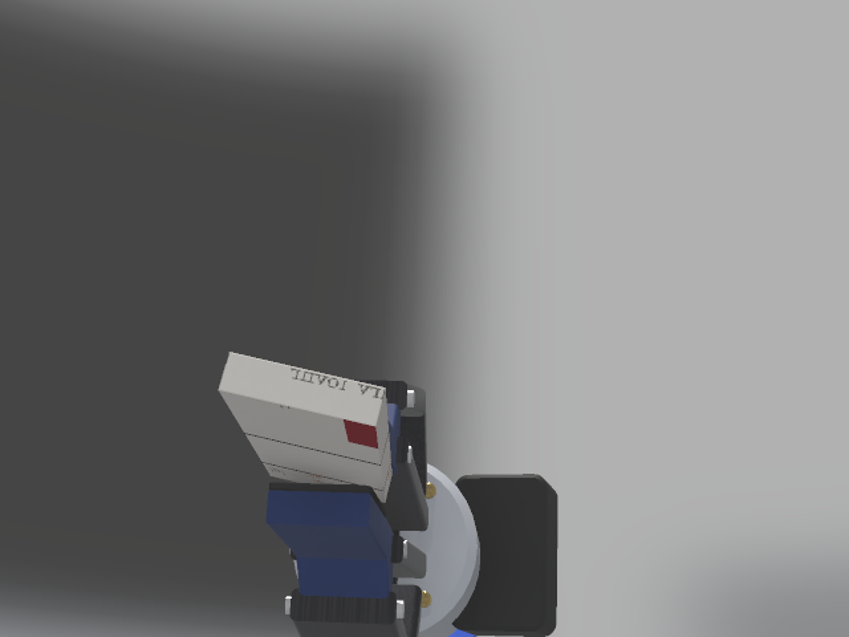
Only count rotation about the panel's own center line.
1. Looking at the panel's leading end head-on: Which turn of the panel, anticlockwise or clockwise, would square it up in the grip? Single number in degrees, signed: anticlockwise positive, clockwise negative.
11

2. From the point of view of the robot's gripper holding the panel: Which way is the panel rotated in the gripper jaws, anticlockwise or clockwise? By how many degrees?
Anticlockwise, 11 deg

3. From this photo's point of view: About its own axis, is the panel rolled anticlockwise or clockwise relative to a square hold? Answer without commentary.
Clockwise

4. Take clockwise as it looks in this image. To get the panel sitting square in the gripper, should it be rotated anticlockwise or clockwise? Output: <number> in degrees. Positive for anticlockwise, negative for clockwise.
11
